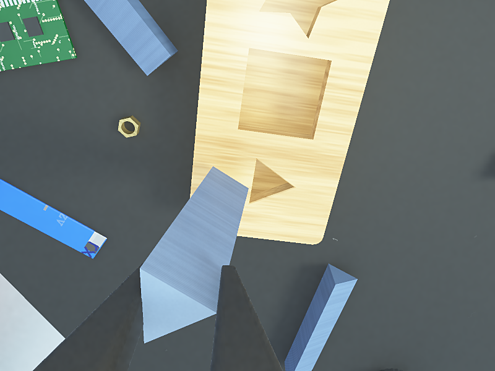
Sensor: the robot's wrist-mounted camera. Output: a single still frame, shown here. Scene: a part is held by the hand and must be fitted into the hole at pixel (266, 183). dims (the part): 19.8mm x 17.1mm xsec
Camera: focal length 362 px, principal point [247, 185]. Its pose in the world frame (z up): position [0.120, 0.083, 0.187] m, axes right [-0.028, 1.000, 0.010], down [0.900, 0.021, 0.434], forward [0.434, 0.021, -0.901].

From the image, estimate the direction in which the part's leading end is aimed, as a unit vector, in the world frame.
[0.15, 0.09, -0.98]
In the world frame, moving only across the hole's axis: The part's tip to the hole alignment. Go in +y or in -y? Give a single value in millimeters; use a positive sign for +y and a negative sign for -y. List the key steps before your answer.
Move right ≈ 20.2 mm, along [-0.04, 1.00, 0.00]
Move away from the camera ≈ 1.5 mm, along [1.00, 0.04, 0.00]
y: 20.2 × 1.0 + 1.5 × 0.04 = 20.3 mm
=> 20.3
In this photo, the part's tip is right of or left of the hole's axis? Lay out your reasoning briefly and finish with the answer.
Leading end at [224, 186], hole at [266, 183]
Gap along the axis ≈ 5.7 mm
Pushed straight in, it lands at [225, 181]
Its miss has a component of 41.3 px left
Scale that way ≈ 2.04 px/mm
Offset = 41.3 / 2.04 = 20.2 mm
=> Left
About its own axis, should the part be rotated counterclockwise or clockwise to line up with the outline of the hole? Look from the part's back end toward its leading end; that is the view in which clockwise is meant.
Clockwise
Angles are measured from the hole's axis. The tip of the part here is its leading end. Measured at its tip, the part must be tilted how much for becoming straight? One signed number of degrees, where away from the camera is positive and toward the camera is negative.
-9°
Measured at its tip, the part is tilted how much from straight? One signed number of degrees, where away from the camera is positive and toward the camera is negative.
+9°
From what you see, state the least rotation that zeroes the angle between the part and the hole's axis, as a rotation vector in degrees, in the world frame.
[-5, 9, 0]
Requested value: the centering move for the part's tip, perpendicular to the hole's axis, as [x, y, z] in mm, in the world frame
[0.7, 20.3, 0.0]
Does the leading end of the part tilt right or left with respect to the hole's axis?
Right
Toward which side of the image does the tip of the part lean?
Right
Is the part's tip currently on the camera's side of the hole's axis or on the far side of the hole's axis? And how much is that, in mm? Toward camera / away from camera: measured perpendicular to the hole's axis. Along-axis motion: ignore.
Camera's side, 1.5 mm
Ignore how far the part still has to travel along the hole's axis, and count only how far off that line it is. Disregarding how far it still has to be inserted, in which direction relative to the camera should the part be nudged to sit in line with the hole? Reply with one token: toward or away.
away
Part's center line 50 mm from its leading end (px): [204, 229]
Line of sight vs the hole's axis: 26°
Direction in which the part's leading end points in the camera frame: [0.08, -0.29, 0.95]
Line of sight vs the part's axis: 19°
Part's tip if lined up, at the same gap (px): [267, 189]
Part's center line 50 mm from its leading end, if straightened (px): [218, 249]
